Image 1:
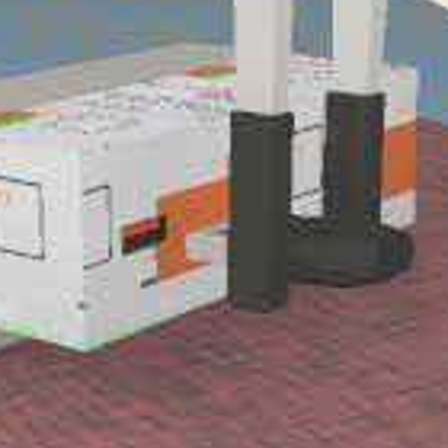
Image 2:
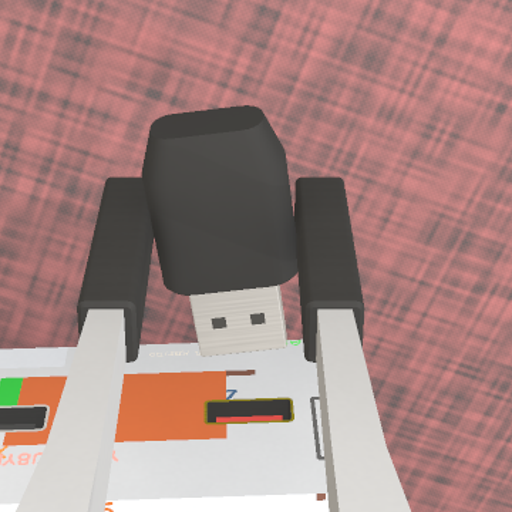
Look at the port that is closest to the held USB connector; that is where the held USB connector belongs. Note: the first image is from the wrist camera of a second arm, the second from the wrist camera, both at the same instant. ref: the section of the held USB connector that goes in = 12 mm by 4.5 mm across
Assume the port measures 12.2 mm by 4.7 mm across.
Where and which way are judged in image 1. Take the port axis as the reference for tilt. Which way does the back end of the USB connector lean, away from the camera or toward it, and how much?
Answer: Away from the camera, 5 degrees.
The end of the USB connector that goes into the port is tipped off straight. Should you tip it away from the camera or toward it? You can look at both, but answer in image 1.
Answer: away
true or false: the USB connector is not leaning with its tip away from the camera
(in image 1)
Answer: true
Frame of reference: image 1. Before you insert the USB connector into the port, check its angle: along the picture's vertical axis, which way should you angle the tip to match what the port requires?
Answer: Up
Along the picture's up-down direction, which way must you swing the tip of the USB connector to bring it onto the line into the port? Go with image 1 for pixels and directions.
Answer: Upward
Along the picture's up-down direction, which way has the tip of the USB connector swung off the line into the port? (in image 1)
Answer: Downward
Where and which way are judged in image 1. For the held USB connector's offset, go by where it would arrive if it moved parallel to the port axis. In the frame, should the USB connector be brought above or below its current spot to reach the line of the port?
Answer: Below
